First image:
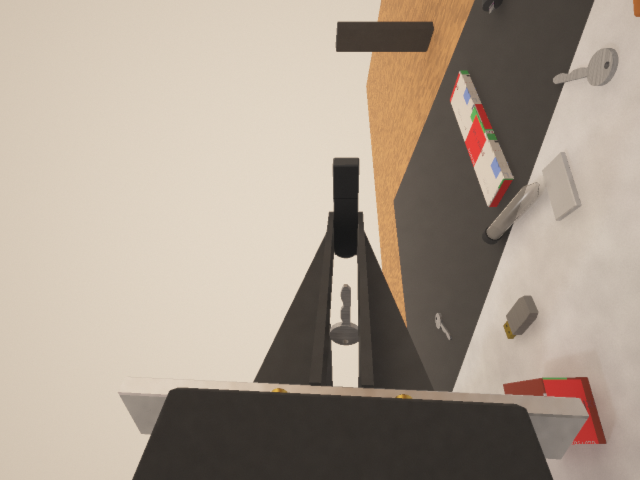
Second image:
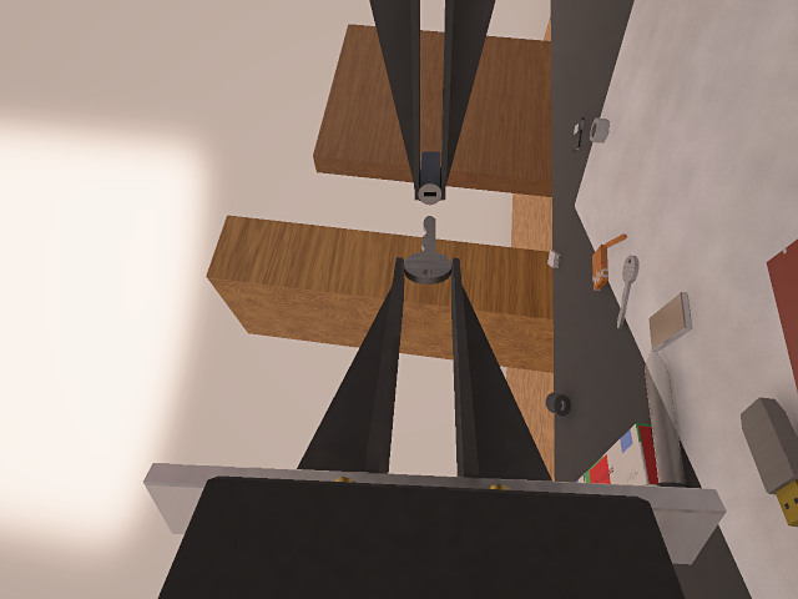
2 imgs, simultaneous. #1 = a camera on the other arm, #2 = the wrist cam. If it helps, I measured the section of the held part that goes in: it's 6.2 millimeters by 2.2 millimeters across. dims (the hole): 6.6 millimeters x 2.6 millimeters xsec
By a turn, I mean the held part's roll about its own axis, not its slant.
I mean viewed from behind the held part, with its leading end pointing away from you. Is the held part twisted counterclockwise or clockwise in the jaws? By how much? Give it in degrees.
0.0°
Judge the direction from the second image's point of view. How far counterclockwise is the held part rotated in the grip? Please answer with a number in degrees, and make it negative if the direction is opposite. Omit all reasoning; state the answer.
0.0
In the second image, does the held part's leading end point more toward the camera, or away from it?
Away
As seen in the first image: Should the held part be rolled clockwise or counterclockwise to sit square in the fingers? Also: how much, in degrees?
0.0°
